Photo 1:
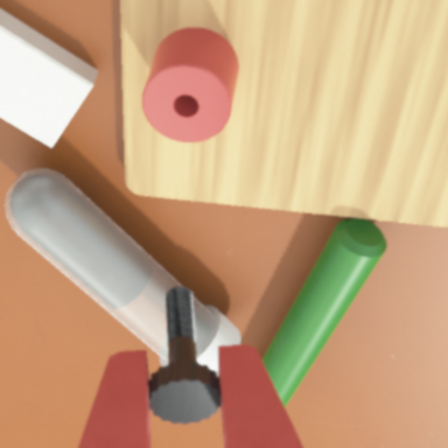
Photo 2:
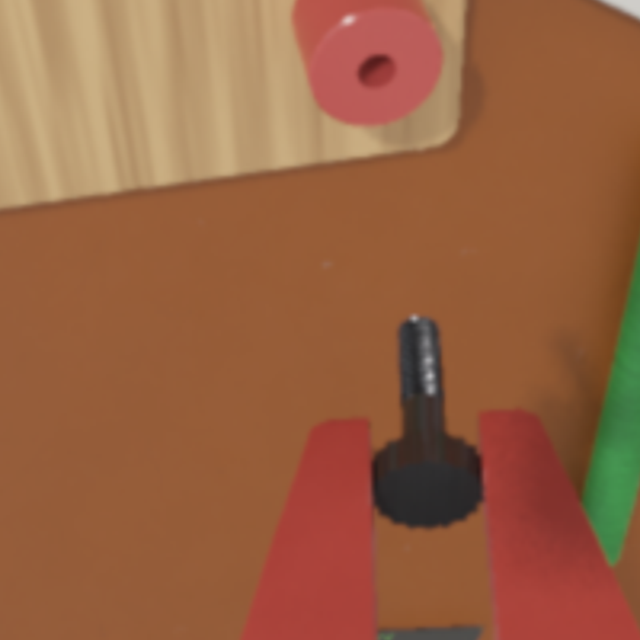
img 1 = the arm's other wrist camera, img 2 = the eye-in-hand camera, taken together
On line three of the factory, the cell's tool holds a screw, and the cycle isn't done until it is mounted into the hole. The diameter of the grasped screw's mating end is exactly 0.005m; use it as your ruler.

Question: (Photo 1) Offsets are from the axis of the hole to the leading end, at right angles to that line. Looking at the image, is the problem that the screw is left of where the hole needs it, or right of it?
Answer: It's right of it.

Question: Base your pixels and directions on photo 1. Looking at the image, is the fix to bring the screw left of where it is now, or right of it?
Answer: The fix is to bring it left.

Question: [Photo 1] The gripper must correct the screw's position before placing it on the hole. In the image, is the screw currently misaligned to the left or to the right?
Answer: To the right

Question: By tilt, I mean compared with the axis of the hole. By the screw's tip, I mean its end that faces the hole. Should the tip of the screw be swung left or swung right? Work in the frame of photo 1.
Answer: It should be swung right.

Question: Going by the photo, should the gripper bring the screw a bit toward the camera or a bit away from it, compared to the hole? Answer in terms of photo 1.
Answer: A bit toward the camera, 1.3 mm.

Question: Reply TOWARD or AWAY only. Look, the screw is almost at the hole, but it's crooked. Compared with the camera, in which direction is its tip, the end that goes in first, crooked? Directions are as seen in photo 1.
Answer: AWAY

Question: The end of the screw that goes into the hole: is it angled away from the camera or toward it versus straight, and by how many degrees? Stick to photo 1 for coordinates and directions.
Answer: Away from the camera, 2°
